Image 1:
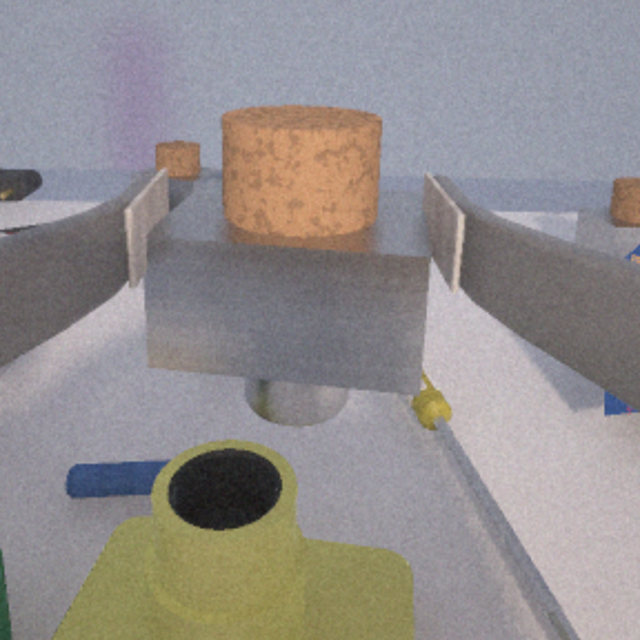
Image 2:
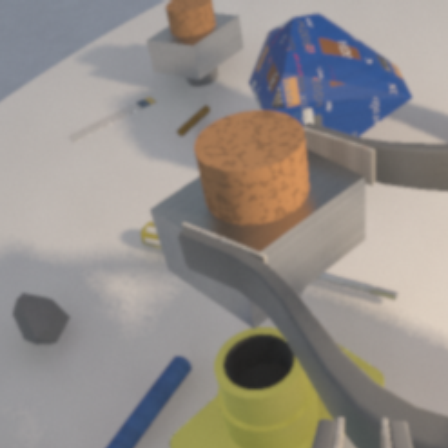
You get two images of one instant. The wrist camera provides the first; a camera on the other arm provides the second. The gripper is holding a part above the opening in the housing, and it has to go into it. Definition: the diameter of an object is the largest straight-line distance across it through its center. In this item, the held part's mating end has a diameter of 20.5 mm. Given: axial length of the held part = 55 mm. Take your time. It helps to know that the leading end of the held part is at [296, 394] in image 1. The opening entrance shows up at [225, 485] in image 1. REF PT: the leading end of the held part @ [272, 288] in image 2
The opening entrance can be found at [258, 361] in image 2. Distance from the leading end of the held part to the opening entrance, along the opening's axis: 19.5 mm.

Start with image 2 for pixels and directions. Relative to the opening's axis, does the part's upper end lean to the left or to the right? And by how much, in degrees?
0.7 deg right
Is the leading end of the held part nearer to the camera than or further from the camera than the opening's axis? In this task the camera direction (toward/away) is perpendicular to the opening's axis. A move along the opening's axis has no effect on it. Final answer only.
further
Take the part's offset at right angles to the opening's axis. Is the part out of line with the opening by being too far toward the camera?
No
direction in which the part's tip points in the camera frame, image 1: [-0.02, 0.97, 0.26]
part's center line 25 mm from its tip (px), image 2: [262, 226]
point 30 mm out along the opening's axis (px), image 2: [243, 295]
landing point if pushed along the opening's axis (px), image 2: [279, 329]
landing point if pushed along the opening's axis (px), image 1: [295, 480]
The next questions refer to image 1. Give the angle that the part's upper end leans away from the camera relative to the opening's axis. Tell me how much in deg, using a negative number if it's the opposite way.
-1.0
